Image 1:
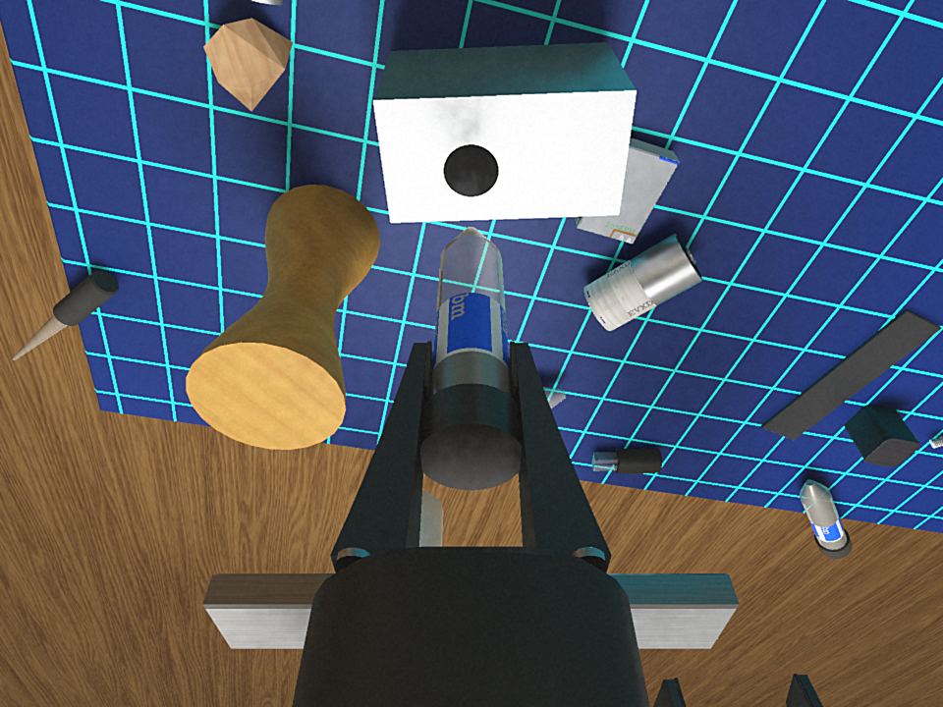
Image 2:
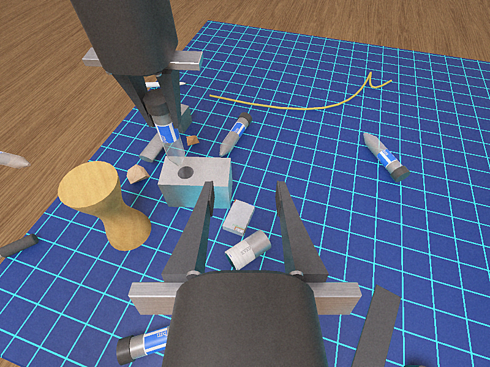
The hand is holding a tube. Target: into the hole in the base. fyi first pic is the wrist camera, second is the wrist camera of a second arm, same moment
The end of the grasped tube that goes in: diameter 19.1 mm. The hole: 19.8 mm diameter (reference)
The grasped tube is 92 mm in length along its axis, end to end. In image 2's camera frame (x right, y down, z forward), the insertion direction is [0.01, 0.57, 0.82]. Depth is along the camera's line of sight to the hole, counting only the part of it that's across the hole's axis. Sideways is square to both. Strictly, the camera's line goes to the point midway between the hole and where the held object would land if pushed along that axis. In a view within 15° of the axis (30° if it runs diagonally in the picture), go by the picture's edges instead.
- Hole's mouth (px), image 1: (471, 171)
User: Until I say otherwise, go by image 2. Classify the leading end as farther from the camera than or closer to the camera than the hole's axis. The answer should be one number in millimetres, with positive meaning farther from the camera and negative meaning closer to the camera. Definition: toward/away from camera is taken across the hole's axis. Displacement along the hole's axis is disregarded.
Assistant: -8.0
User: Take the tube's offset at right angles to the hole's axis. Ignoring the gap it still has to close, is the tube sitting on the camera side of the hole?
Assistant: Yes
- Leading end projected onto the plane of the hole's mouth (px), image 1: (470, 195)
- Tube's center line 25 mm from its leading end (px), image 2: (174, 150)
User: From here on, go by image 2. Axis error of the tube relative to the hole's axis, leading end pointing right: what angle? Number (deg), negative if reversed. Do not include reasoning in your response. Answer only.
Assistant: 0
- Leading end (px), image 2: (179, 164)
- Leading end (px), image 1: (470, 233)
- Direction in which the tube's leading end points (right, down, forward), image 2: [0.01, 0.57, 0.82]
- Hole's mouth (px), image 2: (185, 172)
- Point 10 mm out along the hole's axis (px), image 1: (471, 184)
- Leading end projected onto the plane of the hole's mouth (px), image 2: (184, 178)
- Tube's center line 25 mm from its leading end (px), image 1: (470, 277)
